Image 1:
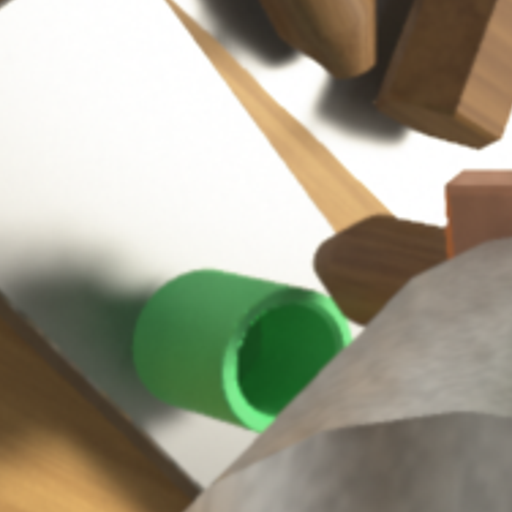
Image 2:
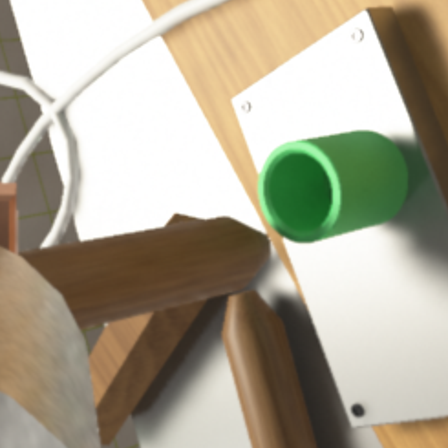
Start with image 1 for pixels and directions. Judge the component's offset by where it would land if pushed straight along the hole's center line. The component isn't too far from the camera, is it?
Yes, it is.

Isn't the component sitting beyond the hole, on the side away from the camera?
Yes

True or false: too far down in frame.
False
